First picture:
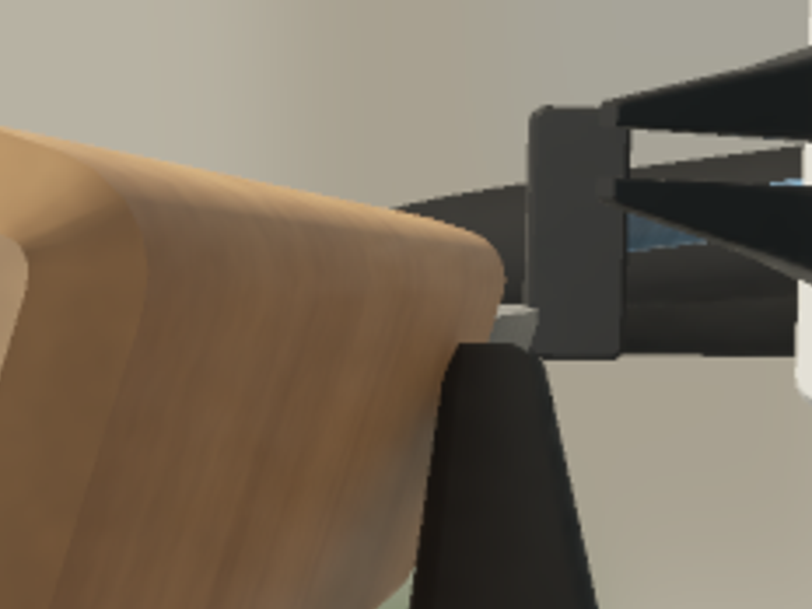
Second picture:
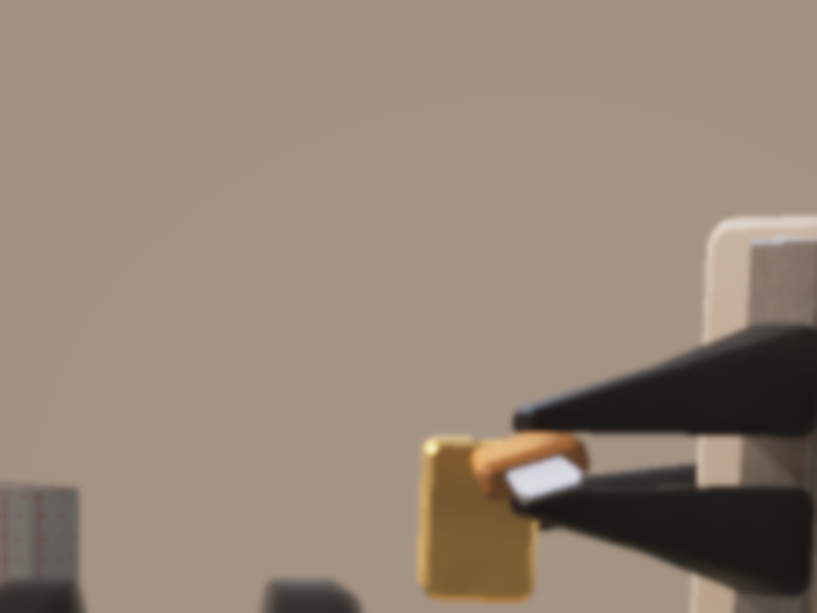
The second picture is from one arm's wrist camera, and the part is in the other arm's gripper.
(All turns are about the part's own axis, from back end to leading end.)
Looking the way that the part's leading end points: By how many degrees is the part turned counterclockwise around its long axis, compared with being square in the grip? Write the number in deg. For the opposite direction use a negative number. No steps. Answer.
-18.5
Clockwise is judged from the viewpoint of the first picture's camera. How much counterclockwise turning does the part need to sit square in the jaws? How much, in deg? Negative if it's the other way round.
+18.5
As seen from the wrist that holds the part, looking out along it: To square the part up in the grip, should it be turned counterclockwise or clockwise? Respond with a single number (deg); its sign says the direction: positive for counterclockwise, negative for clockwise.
+18.5
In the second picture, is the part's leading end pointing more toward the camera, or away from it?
Toward
